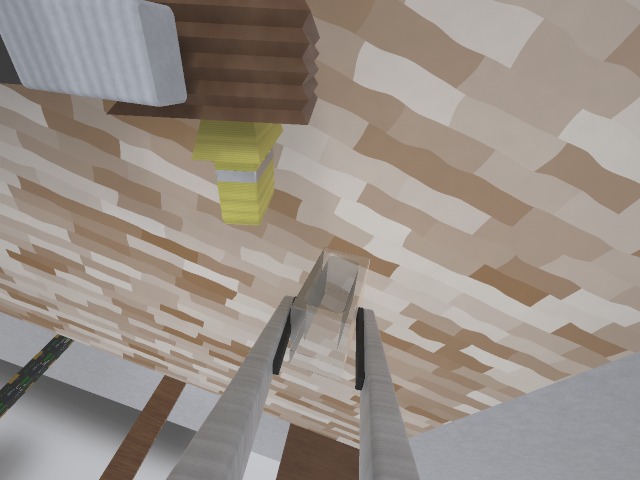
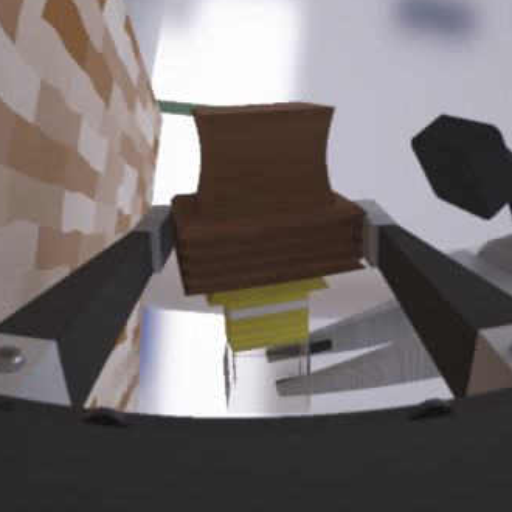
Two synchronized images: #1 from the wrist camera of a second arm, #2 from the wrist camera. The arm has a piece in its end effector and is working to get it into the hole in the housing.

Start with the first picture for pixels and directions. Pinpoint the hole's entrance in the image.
[335, 279]
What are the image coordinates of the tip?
[251, 205]
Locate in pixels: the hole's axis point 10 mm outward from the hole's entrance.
[338, 257]
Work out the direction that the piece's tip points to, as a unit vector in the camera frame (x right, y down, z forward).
[-0.05, 0.85, 0.52]
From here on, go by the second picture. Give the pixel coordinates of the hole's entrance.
[266, 346]
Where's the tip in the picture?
[267, 338]
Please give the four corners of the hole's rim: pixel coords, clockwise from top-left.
[234, 339], [300, 338], [301, 353], [231, 354]
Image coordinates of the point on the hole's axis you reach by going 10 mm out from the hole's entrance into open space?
[266, 327]
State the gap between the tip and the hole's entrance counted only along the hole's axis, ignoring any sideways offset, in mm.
23.7 mm
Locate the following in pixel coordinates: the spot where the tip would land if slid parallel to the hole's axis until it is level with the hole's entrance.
[268, 389]
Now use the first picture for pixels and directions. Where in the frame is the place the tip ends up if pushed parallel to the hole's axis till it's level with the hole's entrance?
[255, 259]
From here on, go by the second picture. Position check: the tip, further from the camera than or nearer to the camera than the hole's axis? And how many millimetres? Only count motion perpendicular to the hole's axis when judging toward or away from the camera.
nearer, 32.8 mm
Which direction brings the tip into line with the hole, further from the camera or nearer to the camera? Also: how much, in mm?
further, 32.8 mm
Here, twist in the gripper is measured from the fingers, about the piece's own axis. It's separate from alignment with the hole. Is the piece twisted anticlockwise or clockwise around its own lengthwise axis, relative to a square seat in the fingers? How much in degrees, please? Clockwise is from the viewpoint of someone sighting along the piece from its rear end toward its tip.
anticlockwise, 14°
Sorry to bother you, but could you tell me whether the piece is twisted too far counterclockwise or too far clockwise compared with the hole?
Counterclockwise
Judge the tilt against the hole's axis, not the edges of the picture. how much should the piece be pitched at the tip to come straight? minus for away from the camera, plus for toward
+2°
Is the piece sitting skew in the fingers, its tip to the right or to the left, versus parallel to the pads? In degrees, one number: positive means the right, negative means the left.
1
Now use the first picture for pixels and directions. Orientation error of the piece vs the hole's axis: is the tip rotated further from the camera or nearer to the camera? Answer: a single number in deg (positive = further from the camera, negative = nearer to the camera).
-1
